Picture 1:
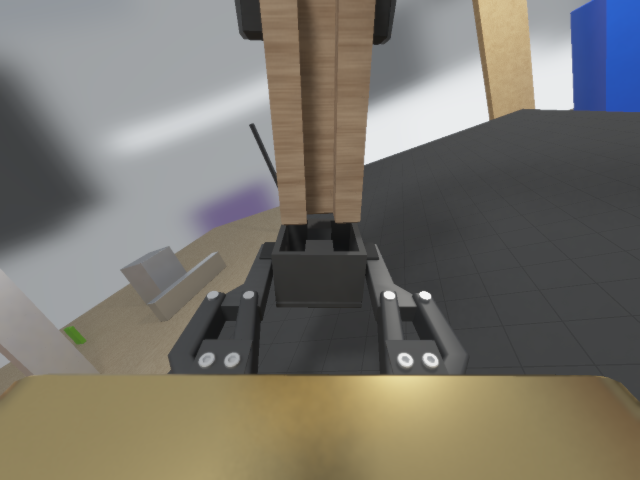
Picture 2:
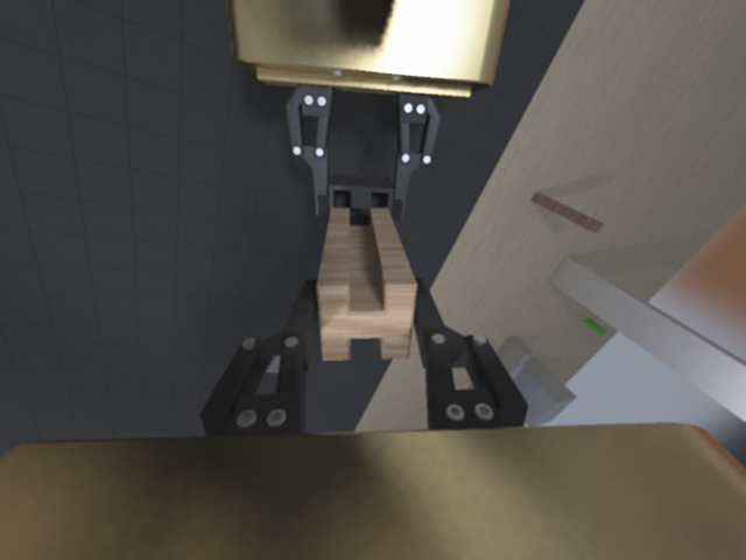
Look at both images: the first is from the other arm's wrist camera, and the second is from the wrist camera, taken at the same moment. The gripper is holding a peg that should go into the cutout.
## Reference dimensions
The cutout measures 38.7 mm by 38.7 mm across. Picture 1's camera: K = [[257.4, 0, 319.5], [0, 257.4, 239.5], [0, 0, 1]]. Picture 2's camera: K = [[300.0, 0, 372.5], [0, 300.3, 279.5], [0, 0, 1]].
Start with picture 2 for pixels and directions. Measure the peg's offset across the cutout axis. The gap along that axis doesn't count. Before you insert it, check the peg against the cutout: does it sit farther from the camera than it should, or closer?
Farther
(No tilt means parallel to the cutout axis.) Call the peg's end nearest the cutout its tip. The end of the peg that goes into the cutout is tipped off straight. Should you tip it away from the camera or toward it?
toward
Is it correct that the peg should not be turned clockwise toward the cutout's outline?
No
